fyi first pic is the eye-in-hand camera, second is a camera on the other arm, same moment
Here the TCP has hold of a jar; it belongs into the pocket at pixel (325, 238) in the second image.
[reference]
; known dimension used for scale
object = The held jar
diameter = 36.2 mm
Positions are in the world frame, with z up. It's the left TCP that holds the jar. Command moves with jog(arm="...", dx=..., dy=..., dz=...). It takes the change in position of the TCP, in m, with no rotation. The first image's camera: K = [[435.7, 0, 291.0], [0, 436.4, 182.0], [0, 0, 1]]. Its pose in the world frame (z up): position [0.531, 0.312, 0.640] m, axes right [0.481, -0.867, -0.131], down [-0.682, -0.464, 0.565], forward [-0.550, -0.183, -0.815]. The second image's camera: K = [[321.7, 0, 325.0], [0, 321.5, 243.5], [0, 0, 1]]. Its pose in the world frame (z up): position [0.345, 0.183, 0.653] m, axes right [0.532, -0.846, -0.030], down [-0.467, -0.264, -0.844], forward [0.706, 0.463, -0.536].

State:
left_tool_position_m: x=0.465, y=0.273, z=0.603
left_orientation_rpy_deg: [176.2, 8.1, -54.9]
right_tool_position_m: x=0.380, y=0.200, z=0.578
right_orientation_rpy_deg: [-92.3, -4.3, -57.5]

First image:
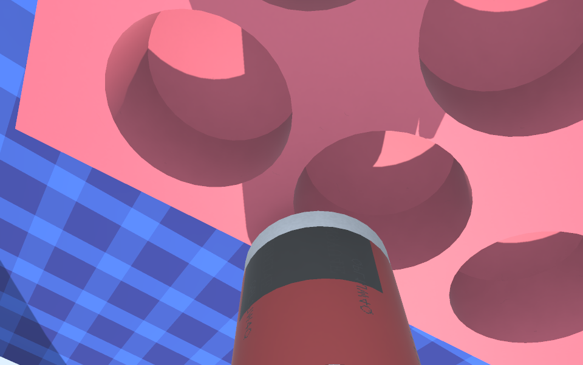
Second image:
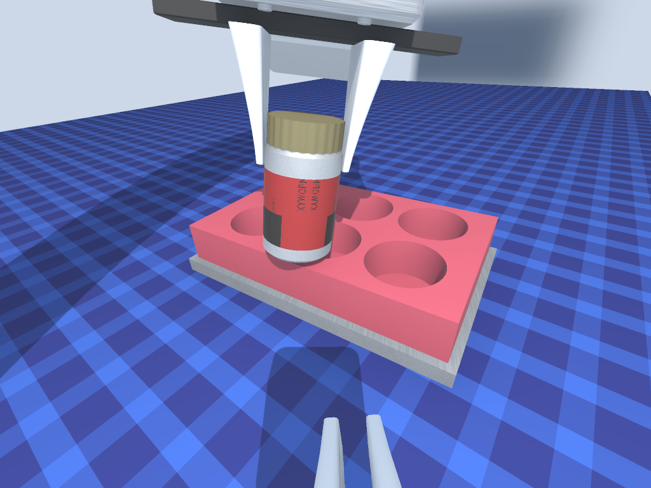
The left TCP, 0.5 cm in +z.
jog(arm="left", dx=0.000, dy=0.000, dz=0.005)
